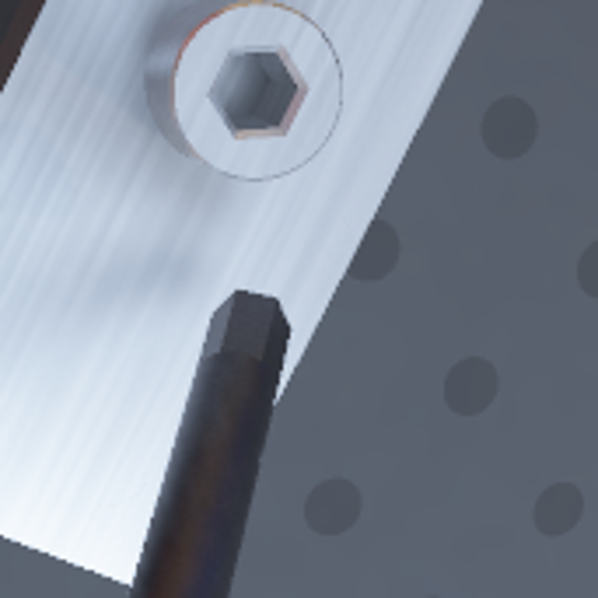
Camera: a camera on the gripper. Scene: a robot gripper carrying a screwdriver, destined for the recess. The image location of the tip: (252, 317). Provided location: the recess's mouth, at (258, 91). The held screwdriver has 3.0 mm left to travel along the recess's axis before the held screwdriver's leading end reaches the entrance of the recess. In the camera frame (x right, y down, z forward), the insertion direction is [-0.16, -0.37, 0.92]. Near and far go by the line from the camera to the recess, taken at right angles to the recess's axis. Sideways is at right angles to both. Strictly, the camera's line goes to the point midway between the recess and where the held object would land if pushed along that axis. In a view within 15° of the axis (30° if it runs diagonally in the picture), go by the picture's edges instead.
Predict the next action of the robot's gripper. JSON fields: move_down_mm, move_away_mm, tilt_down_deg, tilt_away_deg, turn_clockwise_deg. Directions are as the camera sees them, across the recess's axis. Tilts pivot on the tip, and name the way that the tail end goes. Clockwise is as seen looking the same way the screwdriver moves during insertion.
{"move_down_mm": -18.6, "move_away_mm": -9.7, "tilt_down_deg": -33, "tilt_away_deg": 11, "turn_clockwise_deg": -8}

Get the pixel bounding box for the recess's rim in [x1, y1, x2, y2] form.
[218, 52, 298, 131]

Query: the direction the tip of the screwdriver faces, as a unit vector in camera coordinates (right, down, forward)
[0.27, -0.69, 0.67]

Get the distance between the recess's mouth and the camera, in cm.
14.3 cm

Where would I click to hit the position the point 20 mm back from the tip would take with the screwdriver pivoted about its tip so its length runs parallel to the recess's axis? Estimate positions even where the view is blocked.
(326, 379)

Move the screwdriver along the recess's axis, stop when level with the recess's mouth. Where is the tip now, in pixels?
(243, 309)
